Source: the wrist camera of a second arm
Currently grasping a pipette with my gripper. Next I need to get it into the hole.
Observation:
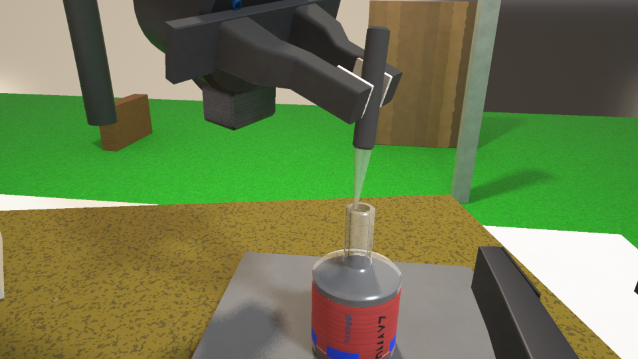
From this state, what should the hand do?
Swing the pipette's rear end 4° left and 9° to the near side, pivoting on its lower end. Move the pipette 2.3 mm right and 4.6 mm to the far side. Then guide it straight in.
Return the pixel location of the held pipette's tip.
[354, 208]
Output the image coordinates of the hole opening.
[360, 207]
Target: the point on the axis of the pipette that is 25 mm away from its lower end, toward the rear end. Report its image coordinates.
[362, 150]
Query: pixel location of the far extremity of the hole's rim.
[360, 203]
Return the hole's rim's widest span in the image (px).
20
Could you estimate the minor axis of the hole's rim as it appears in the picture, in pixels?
8
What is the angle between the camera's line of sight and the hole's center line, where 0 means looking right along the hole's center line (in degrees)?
65
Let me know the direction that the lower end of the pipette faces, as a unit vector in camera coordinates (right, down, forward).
[-0.11, 0.97, 0.23]
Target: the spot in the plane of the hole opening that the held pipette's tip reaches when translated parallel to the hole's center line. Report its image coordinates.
[354, 212]
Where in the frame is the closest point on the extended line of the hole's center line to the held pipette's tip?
[360, 204]
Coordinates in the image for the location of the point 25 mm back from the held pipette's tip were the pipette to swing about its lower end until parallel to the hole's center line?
[358, 152]
